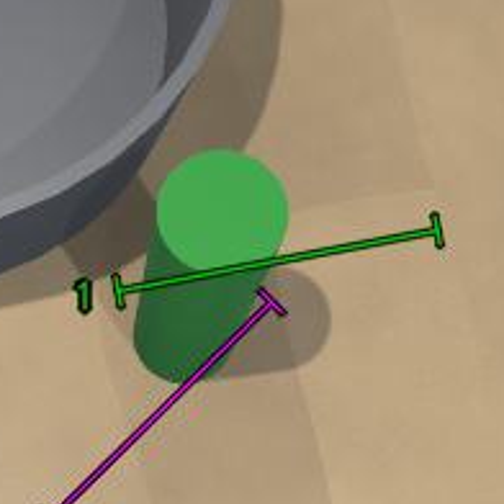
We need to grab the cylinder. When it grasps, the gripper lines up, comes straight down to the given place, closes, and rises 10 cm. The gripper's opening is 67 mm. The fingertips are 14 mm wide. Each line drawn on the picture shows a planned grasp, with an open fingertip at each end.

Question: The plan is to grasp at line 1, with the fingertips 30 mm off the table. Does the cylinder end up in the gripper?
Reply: Yes
